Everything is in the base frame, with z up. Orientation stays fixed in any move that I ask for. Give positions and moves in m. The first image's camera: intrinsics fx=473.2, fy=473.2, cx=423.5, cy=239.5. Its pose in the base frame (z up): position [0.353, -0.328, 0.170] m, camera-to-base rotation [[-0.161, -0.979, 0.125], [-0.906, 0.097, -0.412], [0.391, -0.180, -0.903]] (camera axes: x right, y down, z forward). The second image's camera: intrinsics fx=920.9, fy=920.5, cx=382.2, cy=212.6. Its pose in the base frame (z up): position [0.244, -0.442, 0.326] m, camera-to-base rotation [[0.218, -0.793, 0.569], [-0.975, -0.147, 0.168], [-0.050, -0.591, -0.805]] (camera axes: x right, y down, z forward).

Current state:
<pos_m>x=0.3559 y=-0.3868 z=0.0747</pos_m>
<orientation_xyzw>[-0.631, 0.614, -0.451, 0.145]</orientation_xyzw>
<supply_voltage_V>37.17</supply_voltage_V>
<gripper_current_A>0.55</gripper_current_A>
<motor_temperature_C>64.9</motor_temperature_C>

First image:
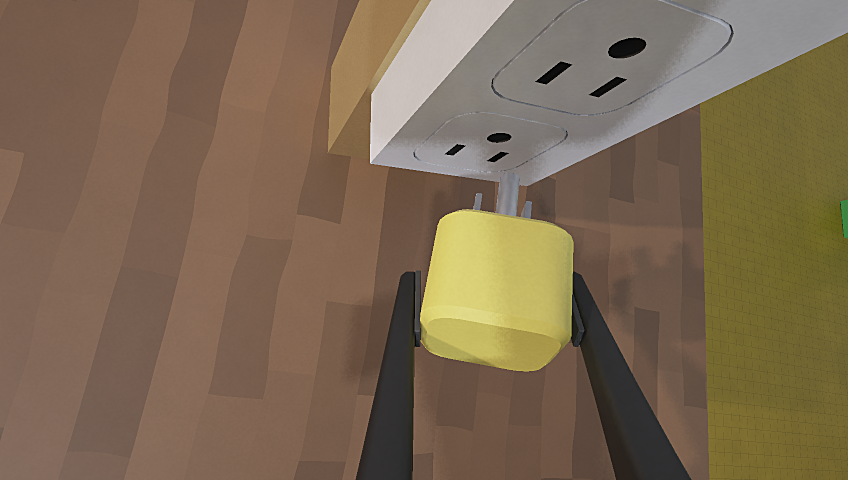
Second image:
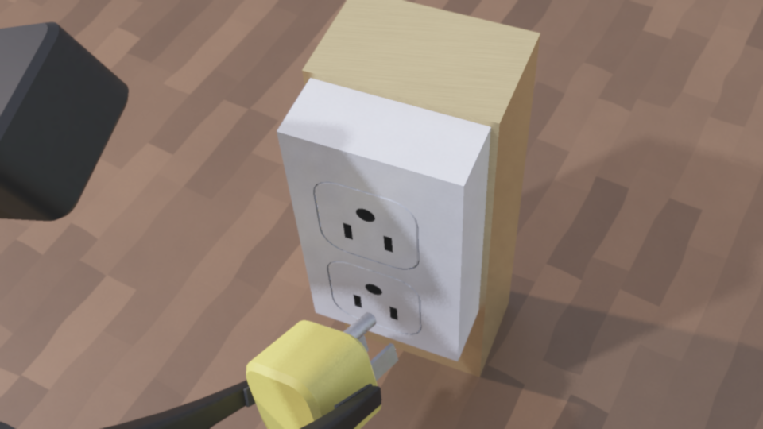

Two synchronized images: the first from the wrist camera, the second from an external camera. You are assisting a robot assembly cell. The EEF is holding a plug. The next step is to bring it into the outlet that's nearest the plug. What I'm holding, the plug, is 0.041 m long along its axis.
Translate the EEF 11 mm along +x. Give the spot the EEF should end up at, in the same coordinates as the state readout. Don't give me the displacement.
x=0.3669 y=-0.3868 z=0.0747
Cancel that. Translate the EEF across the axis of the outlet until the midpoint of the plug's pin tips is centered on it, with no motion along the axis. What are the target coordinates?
x=0.3568 y=-0.3817 z=0.0747
